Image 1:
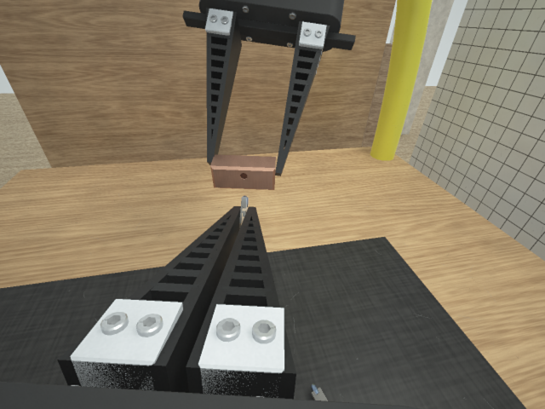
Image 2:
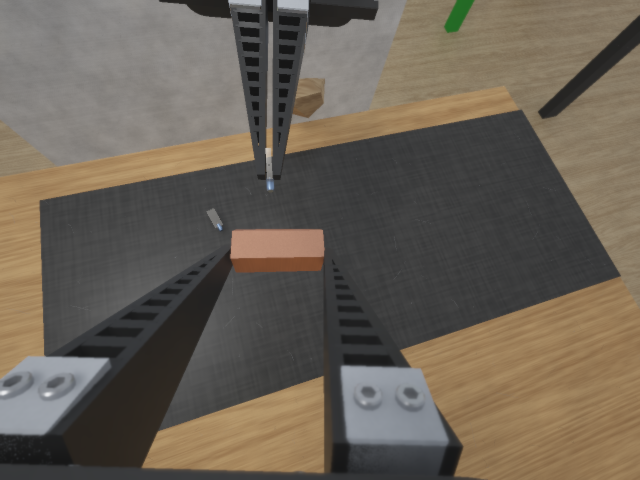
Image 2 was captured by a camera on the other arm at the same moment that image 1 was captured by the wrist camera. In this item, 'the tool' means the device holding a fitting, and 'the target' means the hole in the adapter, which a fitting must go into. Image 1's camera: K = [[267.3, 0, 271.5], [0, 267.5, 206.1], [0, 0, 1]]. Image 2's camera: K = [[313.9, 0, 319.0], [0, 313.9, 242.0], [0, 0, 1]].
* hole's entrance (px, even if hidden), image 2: (277, 233)
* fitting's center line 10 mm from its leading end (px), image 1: (244, 208)
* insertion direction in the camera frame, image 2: [0.06, 0.90, -0.43]
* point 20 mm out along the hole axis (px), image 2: (277, 200)
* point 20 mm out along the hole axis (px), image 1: (240, 194)
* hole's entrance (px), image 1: (243, 176)
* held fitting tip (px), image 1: (245, 197)
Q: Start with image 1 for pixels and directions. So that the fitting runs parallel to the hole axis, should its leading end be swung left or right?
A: right
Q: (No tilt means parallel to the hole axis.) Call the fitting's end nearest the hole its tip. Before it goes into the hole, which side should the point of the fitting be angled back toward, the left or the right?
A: It should be angled back toward the right.
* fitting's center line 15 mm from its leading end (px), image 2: (269, 168)
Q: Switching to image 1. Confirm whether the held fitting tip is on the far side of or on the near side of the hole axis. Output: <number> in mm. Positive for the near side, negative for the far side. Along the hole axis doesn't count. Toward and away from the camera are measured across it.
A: 2
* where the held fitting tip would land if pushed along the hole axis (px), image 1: (248, 174)
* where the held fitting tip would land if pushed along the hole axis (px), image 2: (270, 231)
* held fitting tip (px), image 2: (270, 190)
